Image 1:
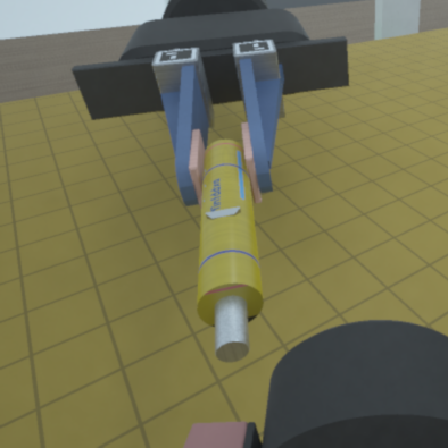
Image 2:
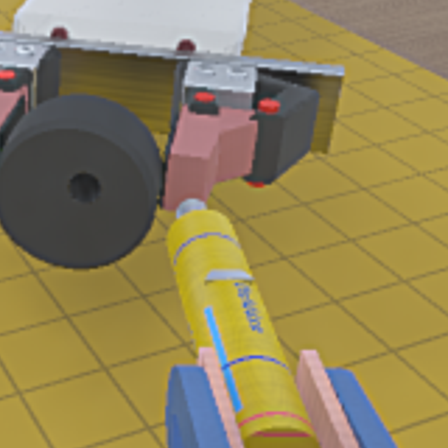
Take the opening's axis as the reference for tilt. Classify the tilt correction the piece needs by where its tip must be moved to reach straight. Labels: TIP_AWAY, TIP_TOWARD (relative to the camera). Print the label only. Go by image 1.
TIP_AWAY

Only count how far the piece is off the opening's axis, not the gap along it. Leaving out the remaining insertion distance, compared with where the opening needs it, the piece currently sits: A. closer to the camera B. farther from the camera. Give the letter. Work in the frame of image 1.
B

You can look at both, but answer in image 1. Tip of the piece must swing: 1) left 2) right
1

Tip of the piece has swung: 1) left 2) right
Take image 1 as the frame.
2

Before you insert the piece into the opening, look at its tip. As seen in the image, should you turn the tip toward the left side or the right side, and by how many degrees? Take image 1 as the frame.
The left side, 12 degrees

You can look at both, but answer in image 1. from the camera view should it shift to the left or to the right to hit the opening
to the right
